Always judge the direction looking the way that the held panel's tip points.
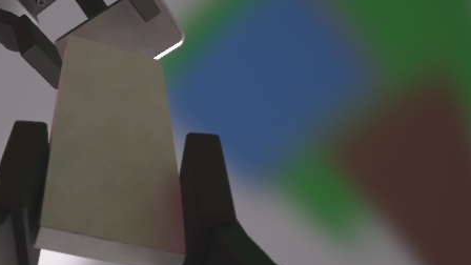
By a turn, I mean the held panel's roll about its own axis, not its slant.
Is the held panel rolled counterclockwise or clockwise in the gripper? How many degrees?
15° clockwise
